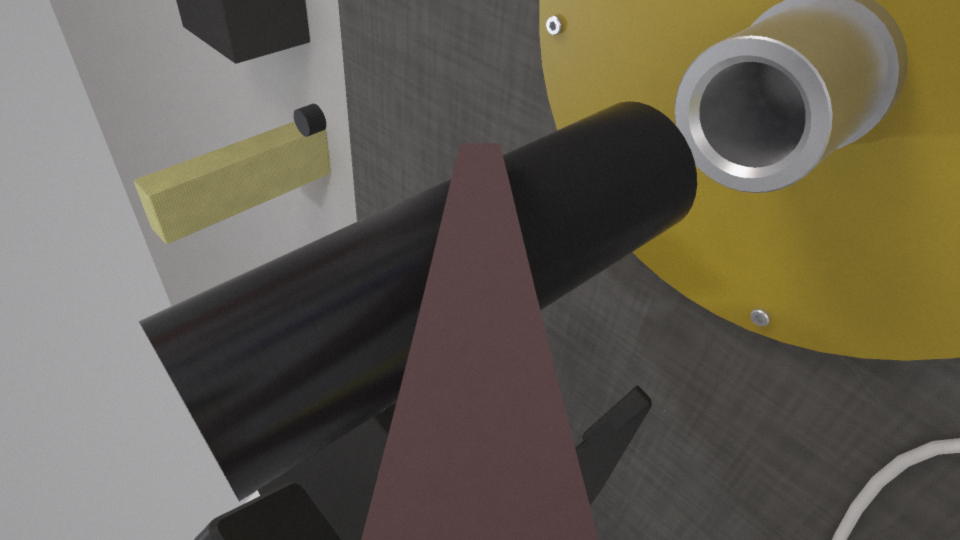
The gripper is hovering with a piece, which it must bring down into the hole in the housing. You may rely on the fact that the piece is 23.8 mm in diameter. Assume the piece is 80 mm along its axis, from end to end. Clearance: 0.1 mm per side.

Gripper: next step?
Swing the piece's tail end 5.6° to the right and 2.0° toward the top of the picture, pivoting on its leading end. Shift the piece 6 mm toward the bottom of the picture. Then slide it straight in.
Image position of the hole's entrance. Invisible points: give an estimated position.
(745, 119)
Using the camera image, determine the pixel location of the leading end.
(638, 167)
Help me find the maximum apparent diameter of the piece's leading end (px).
135
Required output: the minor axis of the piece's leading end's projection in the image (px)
99
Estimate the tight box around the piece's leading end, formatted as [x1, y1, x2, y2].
[589, 101, 697, 229]
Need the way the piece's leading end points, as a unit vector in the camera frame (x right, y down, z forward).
[0.77, -0.43, 0.47]
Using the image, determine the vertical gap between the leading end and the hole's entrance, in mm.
44
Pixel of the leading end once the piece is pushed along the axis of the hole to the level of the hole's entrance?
(753, 95)
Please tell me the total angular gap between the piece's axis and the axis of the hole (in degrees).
6.0
